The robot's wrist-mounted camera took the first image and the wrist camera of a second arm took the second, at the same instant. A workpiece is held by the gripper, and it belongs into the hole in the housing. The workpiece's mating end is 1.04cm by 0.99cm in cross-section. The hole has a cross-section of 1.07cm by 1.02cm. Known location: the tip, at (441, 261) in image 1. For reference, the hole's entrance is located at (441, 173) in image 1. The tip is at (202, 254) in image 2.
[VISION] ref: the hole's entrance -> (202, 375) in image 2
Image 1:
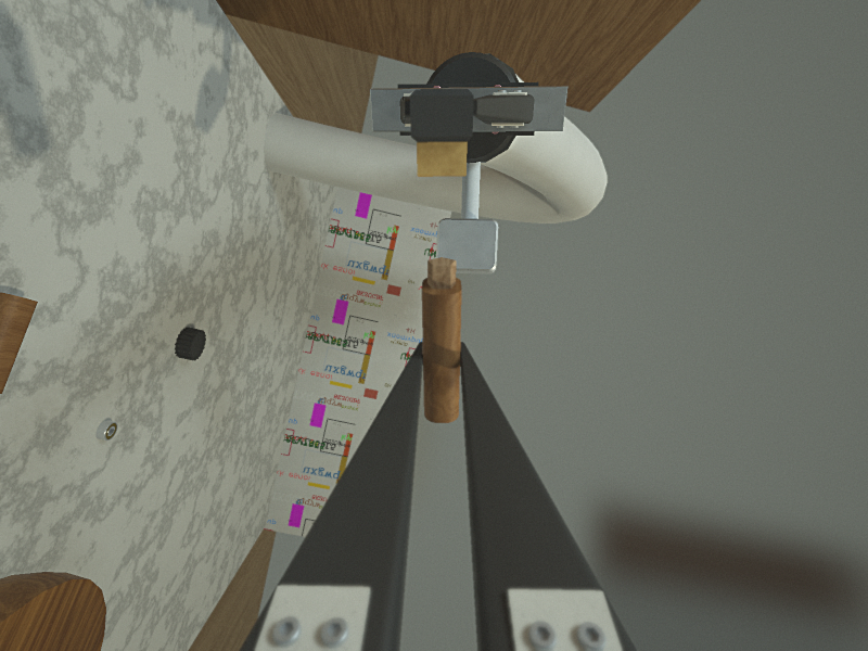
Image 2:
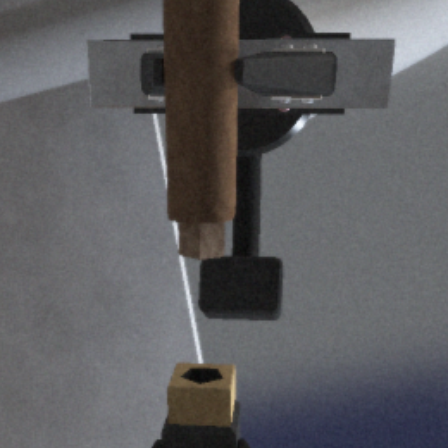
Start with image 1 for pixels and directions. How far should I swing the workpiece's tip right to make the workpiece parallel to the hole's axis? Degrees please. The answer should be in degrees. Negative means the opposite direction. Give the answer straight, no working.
0
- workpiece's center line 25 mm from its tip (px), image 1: (441, 324)
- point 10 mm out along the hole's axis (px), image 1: (441, 204)
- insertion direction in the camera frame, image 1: [-0.01, -0.90, -0.44]
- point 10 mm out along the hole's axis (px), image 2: (202, 336)
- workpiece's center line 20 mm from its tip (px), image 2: (202, 162)
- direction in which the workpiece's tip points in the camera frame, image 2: [0.00, 0.91, 0.42]
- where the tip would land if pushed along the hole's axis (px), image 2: (202, 375)
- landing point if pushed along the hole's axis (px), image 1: (441, 173)

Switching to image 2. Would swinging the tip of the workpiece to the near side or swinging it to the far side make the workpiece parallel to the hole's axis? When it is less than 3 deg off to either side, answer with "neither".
neither
